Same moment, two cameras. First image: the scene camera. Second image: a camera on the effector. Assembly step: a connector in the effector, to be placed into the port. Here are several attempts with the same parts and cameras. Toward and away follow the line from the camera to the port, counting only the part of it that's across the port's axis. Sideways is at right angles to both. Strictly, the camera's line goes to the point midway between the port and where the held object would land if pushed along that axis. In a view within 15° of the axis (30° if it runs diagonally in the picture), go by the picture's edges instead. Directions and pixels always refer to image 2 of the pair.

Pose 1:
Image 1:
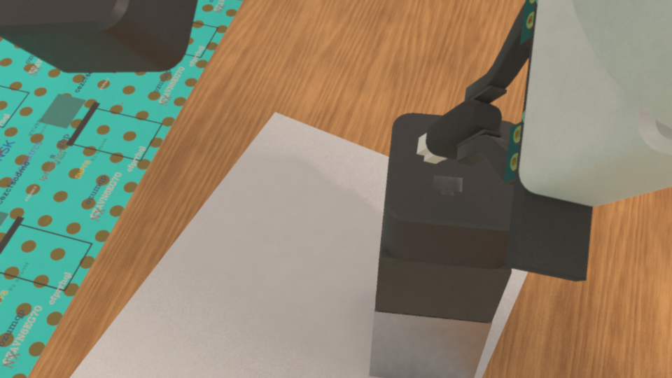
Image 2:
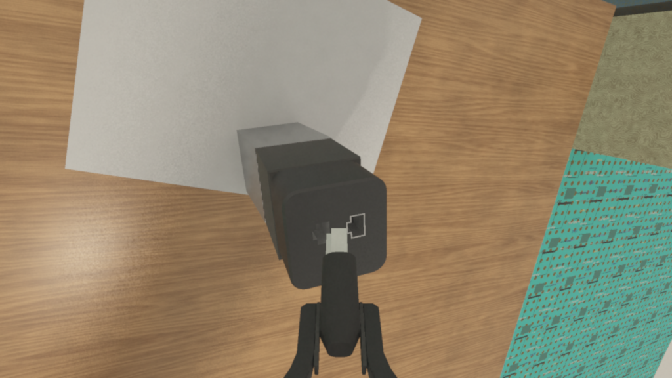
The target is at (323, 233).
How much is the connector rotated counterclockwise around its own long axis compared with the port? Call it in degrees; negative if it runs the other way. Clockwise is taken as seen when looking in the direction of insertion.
0
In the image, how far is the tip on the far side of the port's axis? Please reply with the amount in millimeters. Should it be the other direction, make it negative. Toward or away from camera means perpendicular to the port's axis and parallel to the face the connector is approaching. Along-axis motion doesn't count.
-7
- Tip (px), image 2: (339, 237)
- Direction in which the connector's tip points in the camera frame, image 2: [0.00, -0.63, 0.78]

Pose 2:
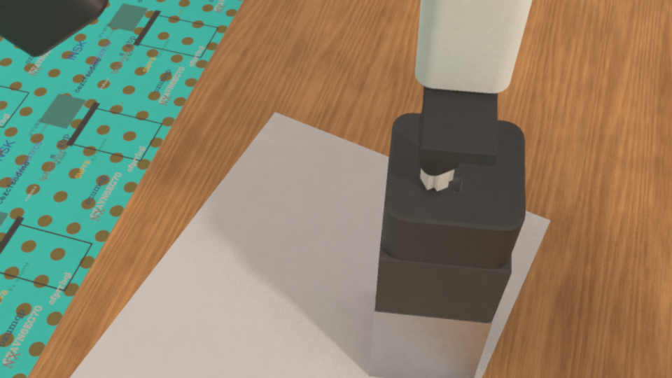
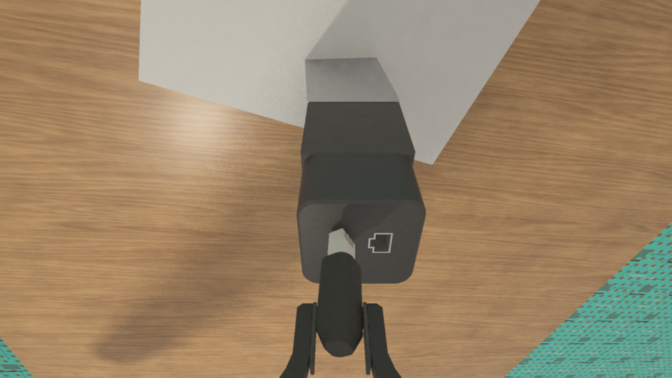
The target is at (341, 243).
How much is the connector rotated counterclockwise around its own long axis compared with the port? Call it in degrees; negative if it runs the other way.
30
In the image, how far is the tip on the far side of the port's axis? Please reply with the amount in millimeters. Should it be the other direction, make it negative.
-5
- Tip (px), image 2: (342, 238)
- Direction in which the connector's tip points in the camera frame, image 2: [0.04, -0.61, 0.79]

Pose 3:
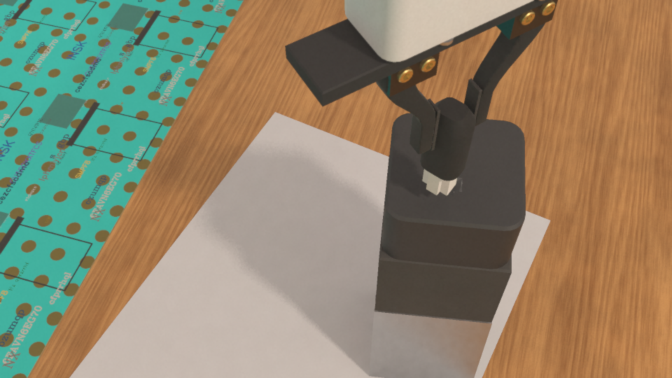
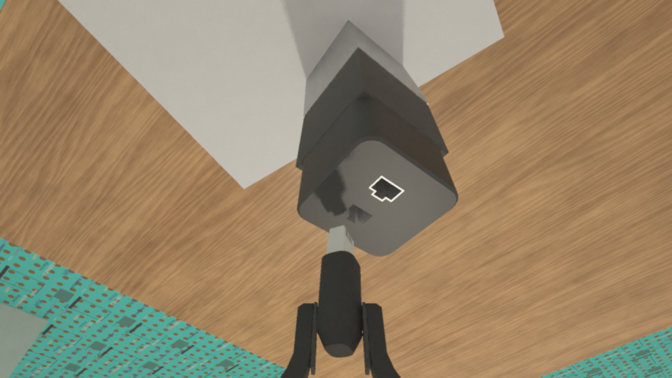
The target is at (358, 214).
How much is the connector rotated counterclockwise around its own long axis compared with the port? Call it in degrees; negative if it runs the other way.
-30
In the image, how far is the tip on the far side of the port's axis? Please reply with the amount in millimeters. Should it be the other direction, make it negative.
2
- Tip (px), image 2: (341, 234)
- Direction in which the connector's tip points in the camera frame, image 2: [0.03, -0.66, 0.75]

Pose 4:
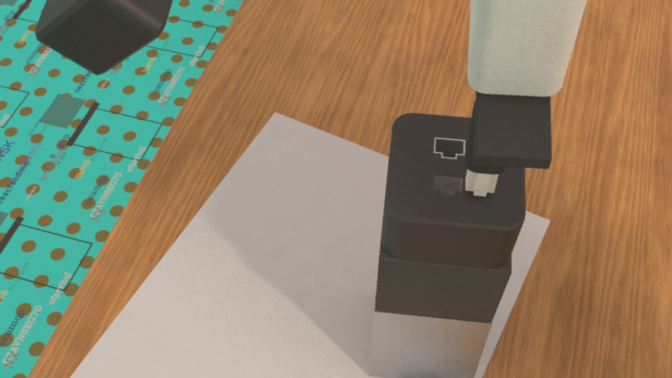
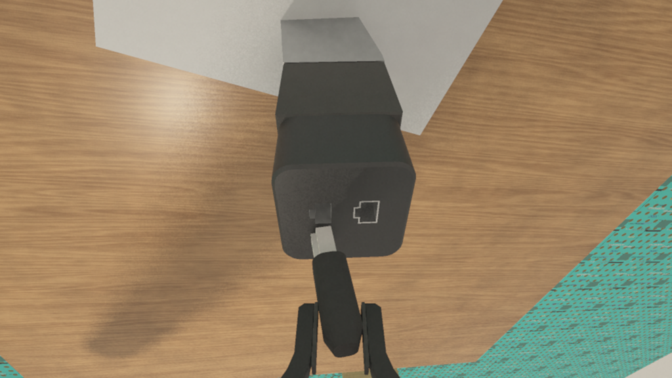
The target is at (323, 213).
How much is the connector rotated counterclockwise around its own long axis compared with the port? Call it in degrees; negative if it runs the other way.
0
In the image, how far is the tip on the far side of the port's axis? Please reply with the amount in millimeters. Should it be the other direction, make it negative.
13
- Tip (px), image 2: (323, 235)
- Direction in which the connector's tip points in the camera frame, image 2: [-0.18, -0.66, 0.73]

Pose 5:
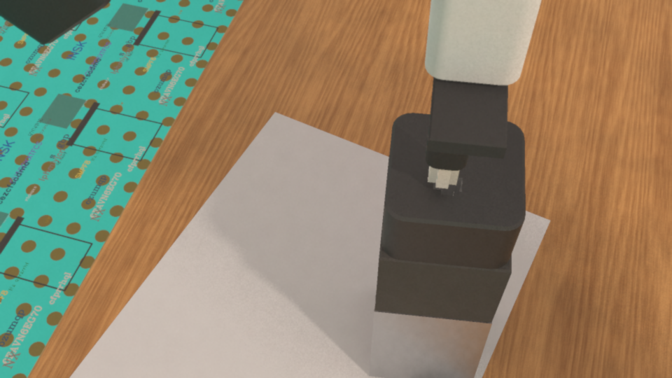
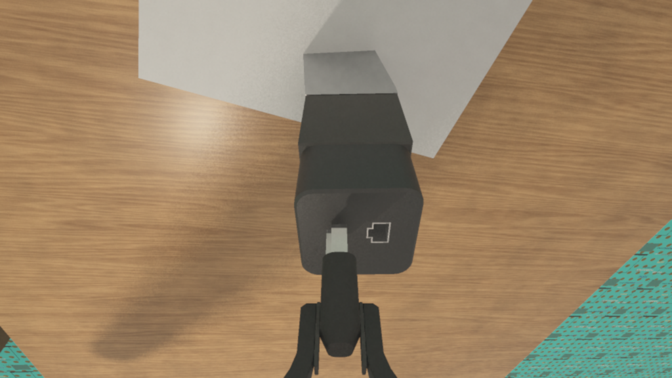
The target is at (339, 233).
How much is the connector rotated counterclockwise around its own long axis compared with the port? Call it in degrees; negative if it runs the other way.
-1
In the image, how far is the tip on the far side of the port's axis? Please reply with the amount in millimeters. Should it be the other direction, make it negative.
-3
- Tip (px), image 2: (339, 236)
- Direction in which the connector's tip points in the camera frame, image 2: [0.00, -0.63, 0.77]
